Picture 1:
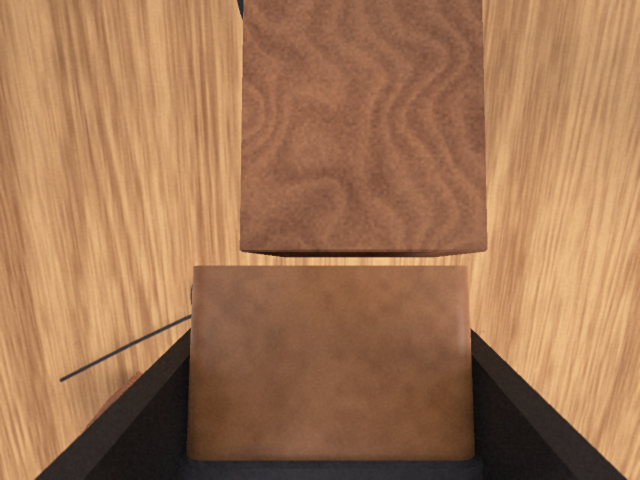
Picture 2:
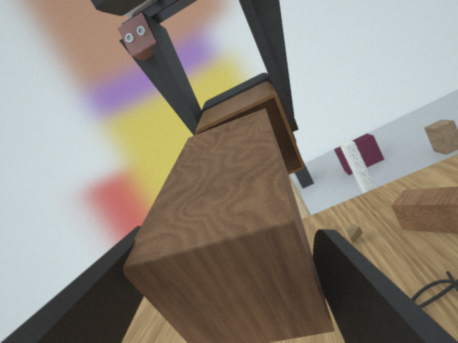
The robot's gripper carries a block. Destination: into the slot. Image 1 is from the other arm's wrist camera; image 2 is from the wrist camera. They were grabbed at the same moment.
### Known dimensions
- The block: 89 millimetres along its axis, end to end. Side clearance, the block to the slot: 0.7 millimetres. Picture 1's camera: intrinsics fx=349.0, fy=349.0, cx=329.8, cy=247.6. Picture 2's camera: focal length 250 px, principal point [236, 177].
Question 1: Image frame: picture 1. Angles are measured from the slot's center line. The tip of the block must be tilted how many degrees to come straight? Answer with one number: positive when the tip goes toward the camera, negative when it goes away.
+2°
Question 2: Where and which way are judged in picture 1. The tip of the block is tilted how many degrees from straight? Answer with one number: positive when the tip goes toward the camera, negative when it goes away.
-2°
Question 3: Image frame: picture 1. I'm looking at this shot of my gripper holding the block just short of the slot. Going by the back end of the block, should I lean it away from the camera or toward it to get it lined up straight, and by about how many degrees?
Away from the camera, 2°
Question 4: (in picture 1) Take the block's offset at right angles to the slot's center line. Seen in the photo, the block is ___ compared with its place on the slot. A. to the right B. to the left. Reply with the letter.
A
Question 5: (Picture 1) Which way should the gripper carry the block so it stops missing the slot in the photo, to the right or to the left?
It should carry it to the left.
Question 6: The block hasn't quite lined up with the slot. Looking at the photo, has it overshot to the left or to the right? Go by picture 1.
It has overshot to the right.
